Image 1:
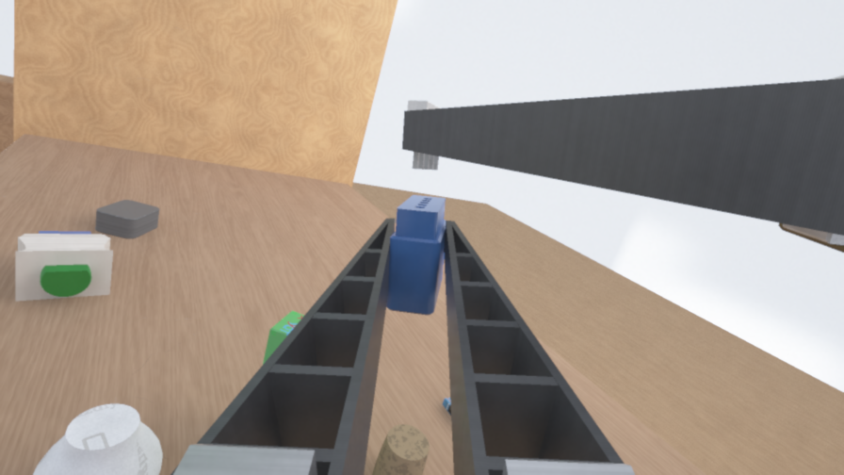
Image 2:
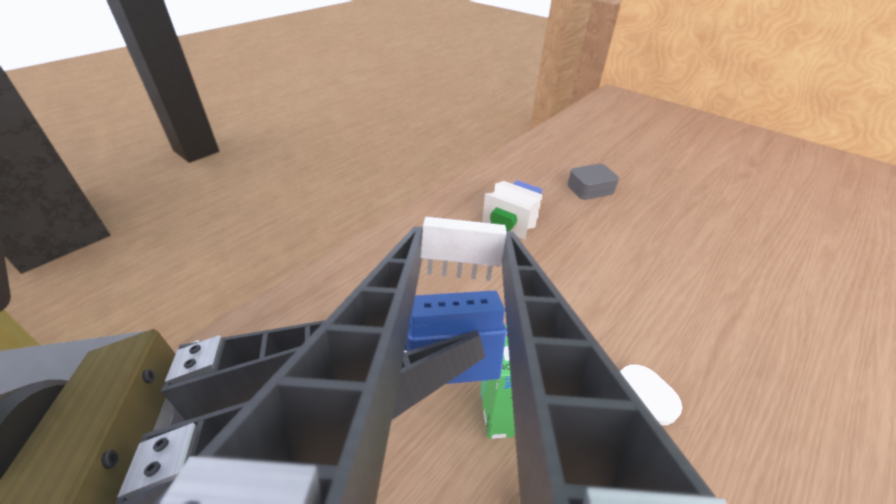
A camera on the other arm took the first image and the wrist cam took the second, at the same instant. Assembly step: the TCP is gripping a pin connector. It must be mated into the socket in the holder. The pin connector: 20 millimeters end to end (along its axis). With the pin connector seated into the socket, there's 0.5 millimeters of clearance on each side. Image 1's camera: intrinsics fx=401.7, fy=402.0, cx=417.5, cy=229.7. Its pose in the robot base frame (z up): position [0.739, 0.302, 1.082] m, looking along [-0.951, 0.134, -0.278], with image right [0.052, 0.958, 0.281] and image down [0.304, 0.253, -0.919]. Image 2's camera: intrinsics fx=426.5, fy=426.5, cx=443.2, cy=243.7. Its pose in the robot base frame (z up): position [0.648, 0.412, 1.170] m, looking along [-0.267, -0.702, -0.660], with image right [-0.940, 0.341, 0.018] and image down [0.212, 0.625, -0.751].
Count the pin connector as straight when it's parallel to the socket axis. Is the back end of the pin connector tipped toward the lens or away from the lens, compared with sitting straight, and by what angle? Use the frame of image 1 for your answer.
Away from the lens, 3°
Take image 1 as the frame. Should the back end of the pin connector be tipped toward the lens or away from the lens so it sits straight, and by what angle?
Toward the lens, 3°
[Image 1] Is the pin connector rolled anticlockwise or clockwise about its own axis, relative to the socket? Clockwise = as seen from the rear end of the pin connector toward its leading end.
Clockwise
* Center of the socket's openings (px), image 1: (423, 202)
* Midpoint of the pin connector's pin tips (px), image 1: (425, 169)
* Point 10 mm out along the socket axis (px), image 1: (426, 172)
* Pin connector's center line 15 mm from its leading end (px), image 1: (430, 122)
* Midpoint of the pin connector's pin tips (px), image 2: (458, 276)
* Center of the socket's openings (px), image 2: (456, 302)
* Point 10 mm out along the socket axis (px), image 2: (457, 279)
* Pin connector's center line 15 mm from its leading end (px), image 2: (463, 238)
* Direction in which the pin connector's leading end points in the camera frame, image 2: [-0.08, 0.88, 0.47]
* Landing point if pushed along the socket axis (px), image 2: (457, 302)
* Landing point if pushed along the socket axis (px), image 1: (423, 202)
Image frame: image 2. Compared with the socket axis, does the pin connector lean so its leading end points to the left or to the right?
Left
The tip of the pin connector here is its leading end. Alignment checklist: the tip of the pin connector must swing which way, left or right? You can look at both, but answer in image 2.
right
